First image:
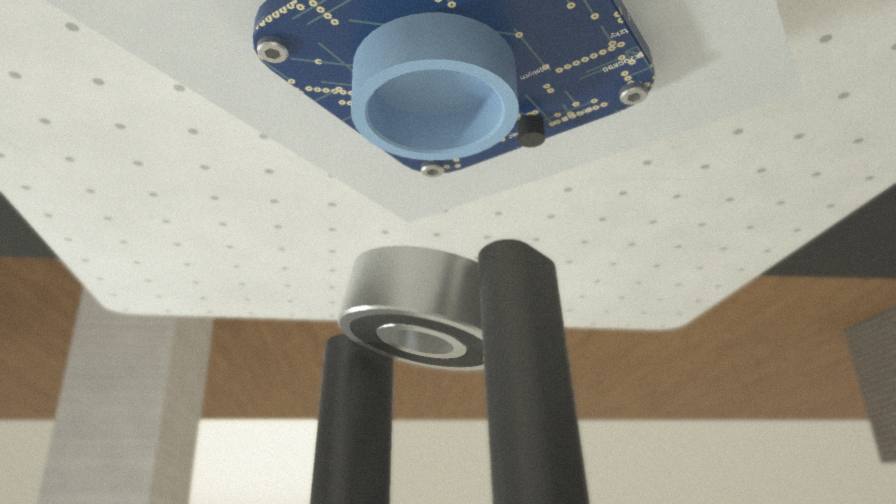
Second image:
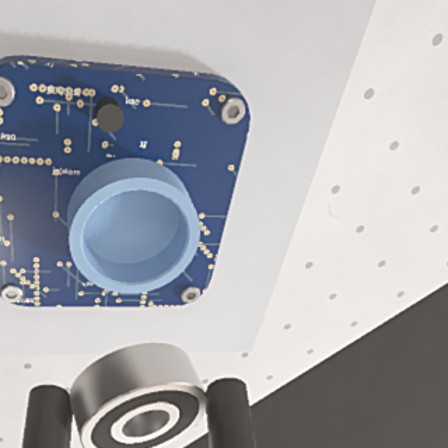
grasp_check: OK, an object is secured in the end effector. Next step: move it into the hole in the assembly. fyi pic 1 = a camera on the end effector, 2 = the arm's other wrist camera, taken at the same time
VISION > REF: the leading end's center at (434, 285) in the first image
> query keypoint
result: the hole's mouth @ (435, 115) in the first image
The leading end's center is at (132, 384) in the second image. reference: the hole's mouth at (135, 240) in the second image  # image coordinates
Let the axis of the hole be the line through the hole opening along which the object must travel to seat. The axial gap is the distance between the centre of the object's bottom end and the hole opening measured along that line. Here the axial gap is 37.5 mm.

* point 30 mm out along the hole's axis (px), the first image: (437, 265)
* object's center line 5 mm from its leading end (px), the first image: (427, 316)
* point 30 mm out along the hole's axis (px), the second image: (158, 323)
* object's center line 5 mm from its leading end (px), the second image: (139, 406)
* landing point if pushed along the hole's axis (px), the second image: (110, 271)
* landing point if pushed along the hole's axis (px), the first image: (431, 79)
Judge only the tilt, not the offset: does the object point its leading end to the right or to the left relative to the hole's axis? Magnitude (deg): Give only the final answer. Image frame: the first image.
right, 12°
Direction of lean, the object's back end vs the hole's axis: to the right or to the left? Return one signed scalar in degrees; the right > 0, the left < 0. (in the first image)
-12
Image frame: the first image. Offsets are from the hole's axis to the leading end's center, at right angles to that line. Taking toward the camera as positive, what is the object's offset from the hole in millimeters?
10 mm
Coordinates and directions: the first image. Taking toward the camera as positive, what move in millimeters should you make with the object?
-10 mm
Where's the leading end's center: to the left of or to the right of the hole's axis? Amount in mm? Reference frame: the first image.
left, 1 mm
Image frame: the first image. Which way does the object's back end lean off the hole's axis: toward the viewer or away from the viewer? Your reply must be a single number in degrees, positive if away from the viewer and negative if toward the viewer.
-1
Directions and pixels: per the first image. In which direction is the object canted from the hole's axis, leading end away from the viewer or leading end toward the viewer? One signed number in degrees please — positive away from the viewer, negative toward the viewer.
1
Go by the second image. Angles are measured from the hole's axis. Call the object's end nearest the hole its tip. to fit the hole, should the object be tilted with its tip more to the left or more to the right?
right
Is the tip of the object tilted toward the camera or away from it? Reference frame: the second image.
toward
